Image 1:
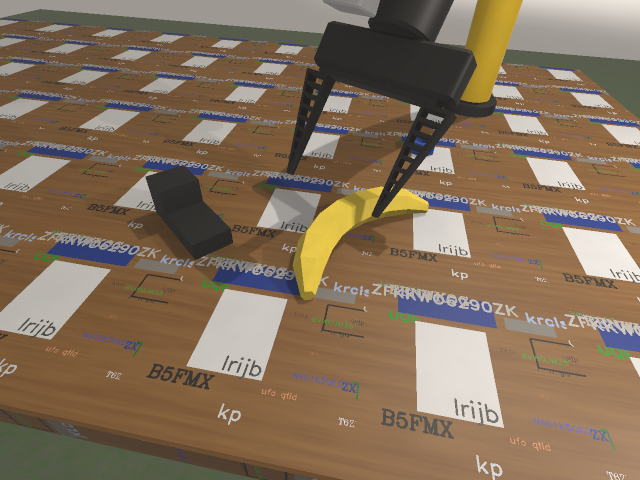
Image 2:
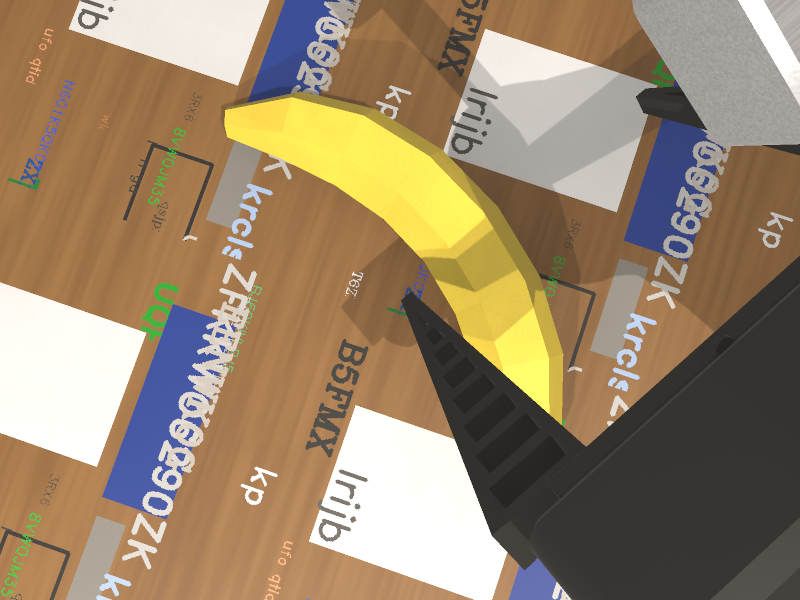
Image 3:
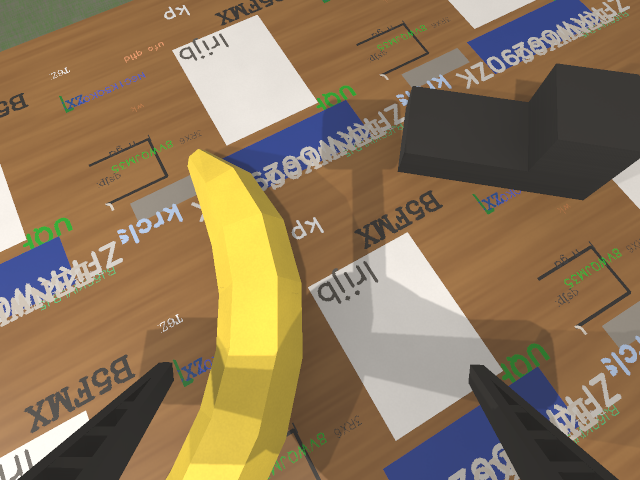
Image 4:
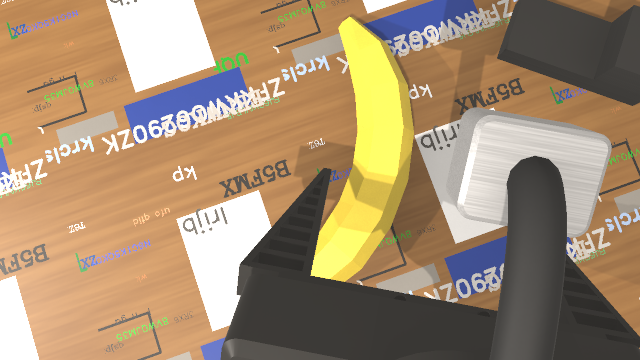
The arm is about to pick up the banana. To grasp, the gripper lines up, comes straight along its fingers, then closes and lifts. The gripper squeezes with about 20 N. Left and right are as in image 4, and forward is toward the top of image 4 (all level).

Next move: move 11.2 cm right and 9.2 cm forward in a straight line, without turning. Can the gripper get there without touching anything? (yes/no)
no
